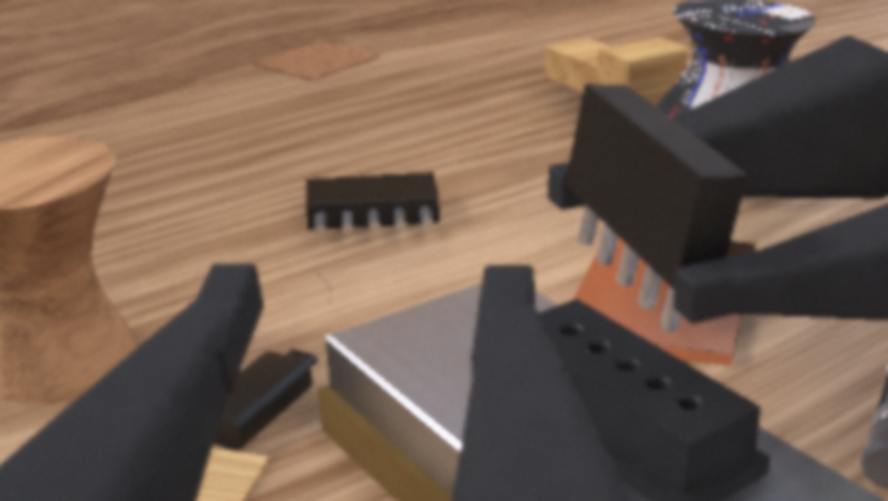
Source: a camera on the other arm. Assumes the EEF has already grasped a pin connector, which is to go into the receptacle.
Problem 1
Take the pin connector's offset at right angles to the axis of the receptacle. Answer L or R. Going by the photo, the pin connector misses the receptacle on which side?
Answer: L

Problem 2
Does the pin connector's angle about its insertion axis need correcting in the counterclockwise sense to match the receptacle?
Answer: Yes.

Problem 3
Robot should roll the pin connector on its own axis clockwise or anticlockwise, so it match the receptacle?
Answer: anticlockwise

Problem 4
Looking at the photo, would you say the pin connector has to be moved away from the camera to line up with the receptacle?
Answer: No

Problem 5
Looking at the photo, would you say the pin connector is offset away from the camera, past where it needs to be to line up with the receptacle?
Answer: Yes

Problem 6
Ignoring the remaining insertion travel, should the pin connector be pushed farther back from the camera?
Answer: No.

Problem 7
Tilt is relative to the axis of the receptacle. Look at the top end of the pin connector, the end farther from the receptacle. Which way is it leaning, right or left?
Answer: Right

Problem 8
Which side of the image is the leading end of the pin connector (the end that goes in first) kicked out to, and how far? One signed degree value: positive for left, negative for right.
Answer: 9°
